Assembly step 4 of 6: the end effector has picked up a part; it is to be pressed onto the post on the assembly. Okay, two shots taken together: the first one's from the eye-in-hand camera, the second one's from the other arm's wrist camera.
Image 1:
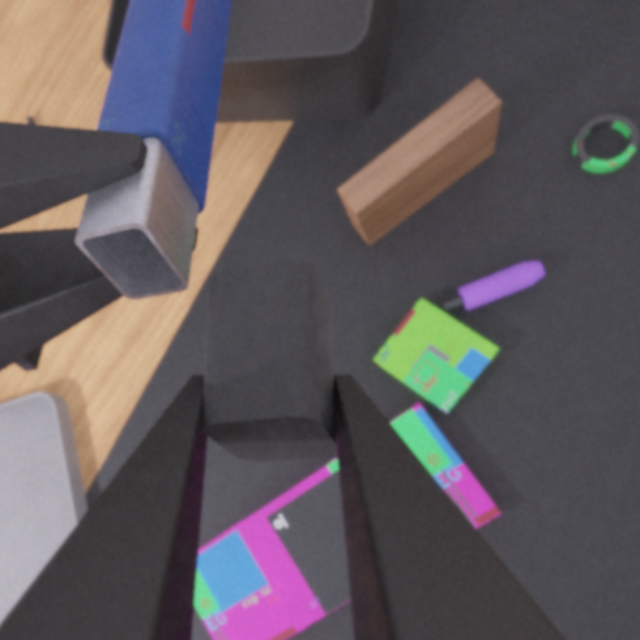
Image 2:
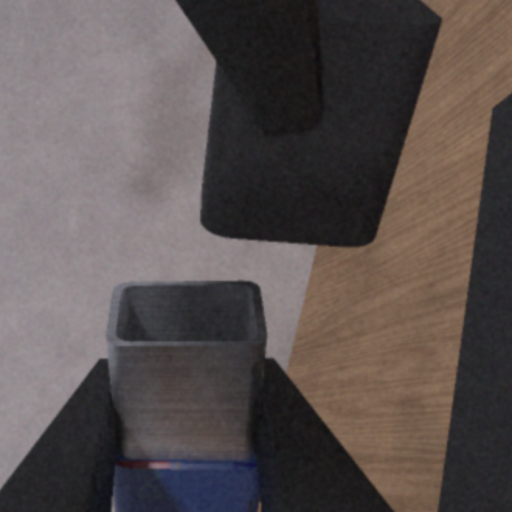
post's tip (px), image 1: [134, 265]
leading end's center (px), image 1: [272, 300]
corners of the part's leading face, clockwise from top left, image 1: [200, 274], [309, 253], [335, 322], [245, 335]
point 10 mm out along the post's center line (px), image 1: [126, 306]
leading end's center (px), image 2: [283, 213]
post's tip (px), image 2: [185, 311]
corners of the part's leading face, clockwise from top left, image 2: [201, 180], [357, 191], [380, 251], [199, 237]
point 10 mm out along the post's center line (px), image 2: [185, 248]
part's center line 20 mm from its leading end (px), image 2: [310, 83]
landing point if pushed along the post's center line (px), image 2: [282, 225]
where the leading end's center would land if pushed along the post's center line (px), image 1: [273, 290]

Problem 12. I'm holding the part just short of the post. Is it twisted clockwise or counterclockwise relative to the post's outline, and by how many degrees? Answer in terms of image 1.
Clockwise, 2.0 degrees.

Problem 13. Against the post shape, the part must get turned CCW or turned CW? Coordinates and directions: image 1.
CCW

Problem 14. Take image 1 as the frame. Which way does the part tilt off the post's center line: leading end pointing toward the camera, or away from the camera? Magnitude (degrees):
4.1 deg toward

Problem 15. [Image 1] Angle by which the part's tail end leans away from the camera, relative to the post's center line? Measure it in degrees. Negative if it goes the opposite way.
4.1

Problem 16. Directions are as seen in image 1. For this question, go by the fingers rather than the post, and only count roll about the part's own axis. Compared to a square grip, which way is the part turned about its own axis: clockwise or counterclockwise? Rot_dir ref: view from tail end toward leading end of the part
counterclockwise

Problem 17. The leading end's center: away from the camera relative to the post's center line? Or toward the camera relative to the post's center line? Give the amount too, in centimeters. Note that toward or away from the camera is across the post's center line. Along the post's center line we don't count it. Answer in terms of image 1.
0.3 cm away

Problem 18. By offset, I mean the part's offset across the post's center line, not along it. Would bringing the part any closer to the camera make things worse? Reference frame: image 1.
No

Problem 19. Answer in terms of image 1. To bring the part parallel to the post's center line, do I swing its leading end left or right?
right

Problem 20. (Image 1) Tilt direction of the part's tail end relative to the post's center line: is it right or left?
right

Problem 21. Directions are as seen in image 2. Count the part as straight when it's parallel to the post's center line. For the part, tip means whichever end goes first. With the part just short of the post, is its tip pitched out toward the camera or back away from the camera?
Out toward the camera

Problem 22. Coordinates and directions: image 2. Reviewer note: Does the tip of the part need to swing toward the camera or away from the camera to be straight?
The tip needs to swing 1.6° away from the camera.
